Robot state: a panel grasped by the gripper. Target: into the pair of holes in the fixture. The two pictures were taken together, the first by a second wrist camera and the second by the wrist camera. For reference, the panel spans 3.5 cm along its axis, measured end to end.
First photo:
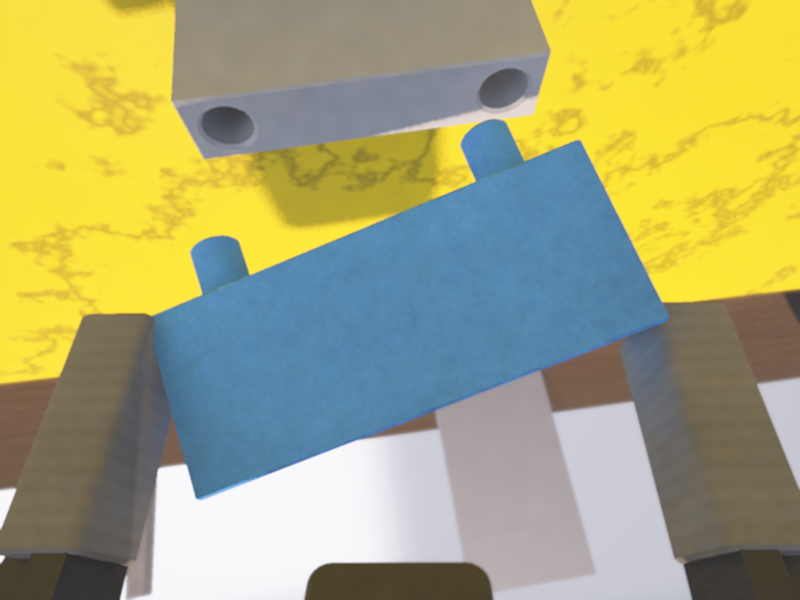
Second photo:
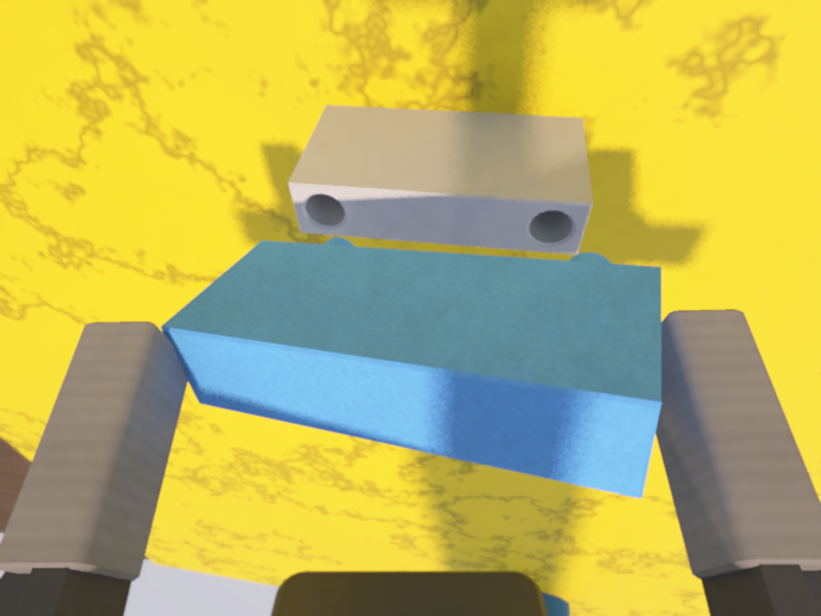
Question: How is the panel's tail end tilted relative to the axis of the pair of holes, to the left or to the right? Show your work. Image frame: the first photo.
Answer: Leading end at [345, 189]
30 mm back along its center line: [418, 380]
If it were straight, that would be at [371, 384]
The difference has a component of 47.9 px to the right
At about 7.67 px/mm, that's 47.9 / 7.67 = 6.2 mm
Its tail end leans asin(6.2 / 30) = 12° that way, so its leading end points to the left
Answer: Right

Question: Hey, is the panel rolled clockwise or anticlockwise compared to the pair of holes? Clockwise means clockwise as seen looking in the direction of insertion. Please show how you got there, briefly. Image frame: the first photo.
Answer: Across its leading end, its midline runs from [193, 253] to [504, 122]
Matched to the pair of holes, that would run from [180, 245] to [500, 137]
So it's rolled about 10° anticlockwise
Answer: Anticlockwise

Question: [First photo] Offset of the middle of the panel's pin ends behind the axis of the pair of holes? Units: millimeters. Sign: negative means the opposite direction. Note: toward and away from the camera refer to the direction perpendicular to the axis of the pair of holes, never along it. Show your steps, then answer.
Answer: The first photo: leading end at [345, 189], pair of holes at [367, 110]
The second photo: leading end at [455, 261], pair of holes at [434, 220]
Let g be the gap along the axis, d the offset away from the first photo's camera, and s the offset to the right in the first photo
s ≈ -5.1 mm
In the first photo it looks 10.3 mm out along the axis: 0.7 g + 0.71 d + 0.03 s = 10.3
In the second photo it looks 6.1 mm out along the axis: 0.65 g - 0.76 d + 0.1 s = 6.1
Solving: g = 12.7 mm, d = 2.2 mm
Answer: 2.2

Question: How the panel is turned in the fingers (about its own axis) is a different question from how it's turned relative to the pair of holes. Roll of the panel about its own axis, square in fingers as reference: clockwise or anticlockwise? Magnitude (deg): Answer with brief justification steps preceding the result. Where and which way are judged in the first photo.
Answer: Across its leading end, its midline runs from [193, 253] to [504, 122]
Square in the fingers, that would run from [184, 248] to [502, 132]
So it's rolled about 6° anticlockwise
Answer: 6° anticlockwise

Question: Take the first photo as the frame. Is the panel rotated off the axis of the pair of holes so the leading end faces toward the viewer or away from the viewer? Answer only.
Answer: Toward
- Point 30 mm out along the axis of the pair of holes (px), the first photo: [395, 280]
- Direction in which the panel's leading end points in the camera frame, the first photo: [-0.35, -0.91, 0.20]
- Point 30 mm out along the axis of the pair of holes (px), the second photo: [411, 346]
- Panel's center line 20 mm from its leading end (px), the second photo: [415, 332]
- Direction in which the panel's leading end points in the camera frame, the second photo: [0.35, -0.58, 0.73]
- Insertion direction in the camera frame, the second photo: [0.15, -0.76, 0.63]
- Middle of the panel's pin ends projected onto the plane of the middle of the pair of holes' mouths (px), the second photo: [461, 213]
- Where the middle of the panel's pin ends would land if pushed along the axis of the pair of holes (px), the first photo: [337, 124]

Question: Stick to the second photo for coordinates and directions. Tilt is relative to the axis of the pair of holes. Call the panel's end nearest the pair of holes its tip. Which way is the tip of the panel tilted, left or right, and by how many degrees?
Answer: Right, 13 degrees

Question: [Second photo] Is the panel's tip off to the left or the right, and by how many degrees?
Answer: The right, 13°
